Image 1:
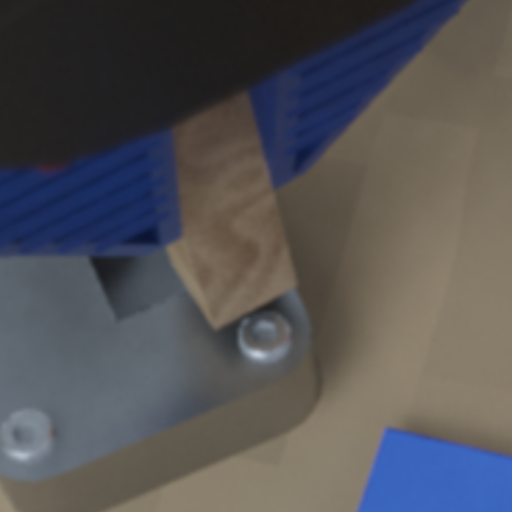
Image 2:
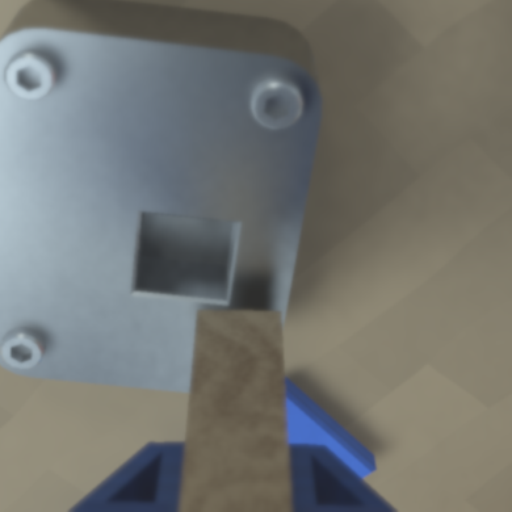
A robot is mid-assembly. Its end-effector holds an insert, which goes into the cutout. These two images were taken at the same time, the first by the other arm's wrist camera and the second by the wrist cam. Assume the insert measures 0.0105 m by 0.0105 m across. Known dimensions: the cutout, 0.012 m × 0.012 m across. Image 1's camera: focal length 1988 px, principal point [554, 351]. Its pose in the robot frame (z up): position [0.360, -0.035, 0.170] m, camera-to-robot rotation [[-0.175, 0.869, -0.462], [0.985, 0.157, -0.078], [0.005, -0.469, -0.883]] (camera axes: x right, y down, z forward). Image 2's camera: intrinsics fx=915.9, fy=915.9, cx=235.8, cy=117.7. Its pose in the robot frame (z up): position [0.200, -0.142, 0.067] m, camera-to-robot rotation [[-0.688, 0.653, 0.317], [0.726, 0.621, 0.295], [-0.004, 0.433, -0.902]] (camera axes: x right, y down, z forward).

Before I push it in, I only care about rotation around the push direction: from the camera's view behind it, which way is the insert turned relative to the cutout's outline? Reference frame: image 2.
Counterclockwise
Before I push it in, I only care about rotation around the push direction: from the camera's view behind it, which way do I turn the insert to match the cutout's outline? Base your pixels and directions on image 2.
Clockwise
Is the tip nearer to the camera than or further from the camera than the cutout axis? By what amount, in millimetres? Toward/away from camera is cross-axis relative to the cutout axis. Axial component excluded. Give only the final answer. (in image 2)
9.6 mm further
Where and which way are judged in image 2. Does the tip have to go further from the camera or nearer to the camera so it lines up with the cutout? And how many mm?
9.6 mm nearer
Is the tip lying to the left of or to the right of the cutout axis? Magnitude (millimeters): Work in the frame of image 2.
7.3 mm right
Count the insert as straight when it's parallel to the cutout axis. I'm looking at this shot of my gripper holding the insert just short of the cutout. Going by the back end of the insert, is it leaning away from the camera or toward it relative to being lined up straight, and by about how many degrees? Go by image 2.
Toward the camera, 2°
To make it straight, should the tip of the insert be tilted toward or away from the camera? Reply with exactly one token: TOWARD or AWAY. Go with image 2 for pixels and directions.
TOWARD
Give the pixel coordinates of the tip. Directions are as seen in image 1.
[234, 274]
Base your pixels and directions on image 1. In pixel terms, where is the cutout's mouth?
[146, 258]
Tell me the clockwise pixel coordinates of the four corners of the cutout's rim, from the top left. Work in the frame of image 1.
[79, 238], [175, 199], [213, 278], [115, 318]
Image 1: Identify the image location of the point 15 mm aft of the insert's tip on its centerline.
[211, 200]
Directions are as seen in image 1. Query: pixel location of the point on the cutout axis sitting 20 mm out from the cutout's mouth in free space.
[113, 163]
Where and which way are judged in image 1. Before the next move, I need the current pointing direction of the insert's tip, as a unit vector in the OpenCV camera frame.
[0.02, 0.49, 0.87]
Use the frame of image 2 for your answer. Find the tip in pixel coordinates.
[238, 345]
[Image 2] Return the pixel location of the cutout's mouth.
[184, 259]
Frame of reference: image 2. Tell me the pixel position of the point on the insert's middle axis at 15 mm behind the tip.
[237, 429]
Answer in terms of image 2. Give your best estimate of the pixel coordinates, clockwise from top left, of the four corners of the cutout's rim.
[141, 214], [237, 224], [226, 302], [133, 293]
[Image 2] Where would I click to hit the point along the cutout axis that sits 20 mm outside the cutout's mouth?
[174, 366]
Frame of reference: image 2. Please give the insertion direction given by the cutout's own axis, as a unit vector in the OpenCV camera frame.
[0.00, -0.43, 0.90]
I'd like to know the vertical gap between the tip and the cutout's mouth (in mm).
4.3
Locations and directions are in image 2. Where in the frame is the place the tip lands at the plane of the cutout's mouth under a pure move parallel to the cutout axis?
[238, 323]
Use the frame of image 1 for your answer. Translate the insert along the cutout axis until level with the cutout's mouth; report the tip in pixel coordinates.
[239, 293]
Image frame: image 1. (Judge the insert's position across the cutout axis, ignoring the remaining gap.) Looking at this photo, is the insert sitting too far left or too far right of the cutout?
It's sitting too far right.
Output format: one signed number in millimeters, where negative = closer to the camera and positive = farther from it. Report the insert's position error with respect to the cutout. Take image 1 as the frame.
-8.1
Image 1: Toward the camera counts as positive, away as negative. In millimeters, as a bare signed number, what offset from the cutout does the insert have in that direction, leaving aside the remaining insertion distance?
8.1
